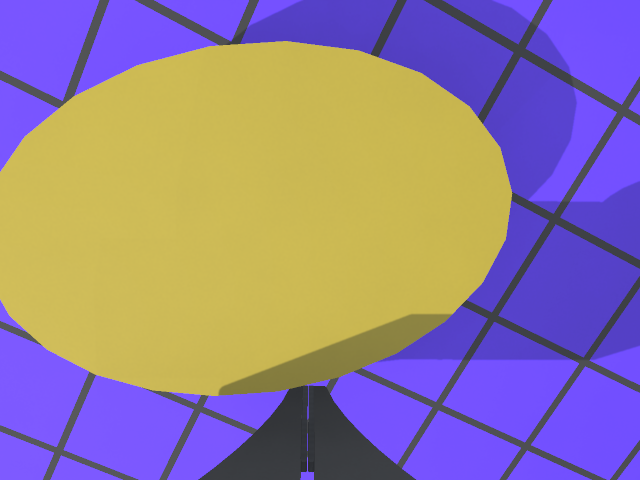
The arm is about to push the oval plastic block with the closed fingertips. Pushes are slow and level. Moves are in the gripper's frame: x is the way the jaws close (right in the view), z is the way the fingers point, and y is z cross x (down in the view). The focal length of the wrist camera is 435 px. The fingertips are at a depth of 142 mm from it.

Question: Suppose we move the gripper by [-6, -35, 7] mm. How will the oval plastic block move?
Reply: It slides along with almost no turn.

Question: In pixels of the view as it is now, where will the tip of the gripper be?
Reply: [288, 287]
